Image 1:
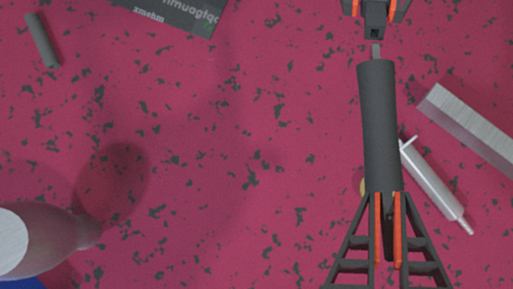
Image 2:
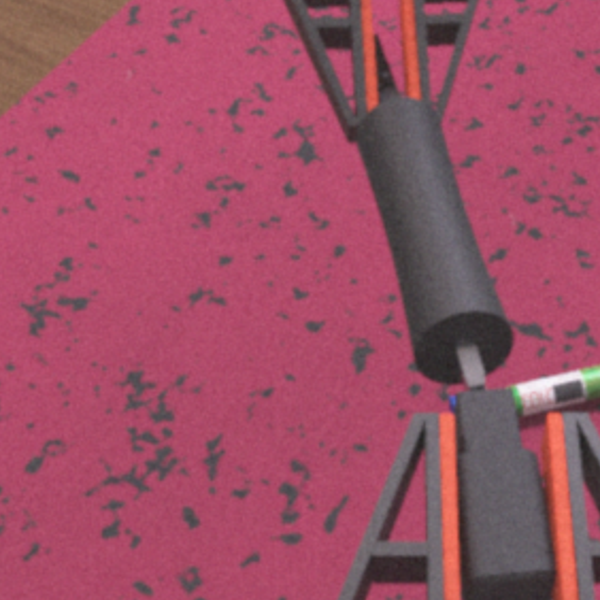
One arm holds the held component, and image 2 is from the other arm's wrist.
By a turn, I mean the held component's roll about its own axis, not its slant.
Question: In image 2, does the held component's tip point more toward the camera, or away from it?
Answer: Toward
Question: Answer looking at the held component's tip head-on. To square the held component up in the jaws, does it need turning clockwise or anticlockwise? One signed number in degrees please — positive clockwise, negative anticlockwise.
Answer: 8
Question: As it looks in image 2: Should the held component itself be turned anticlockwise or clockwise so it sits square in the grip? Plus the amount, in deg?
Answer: 8° clockwise
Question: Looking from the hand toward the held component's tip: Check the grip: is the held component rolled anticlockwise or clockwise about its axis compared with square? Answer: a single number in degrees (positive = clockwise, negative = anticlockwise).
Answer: 8
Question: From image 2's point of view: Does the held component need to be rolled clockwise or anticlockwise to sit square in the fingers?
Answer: Clockwise
